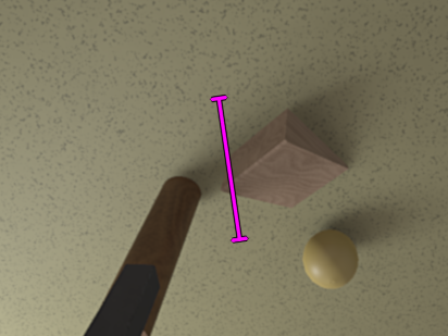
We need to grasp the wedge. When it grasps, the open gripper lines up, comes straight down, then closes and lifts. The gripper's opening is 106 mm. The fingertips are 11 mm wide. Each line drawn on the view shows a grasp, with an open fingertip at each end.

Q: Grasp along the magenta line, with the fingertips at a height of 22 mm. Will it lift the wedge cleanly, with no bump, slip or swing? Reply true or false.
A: false
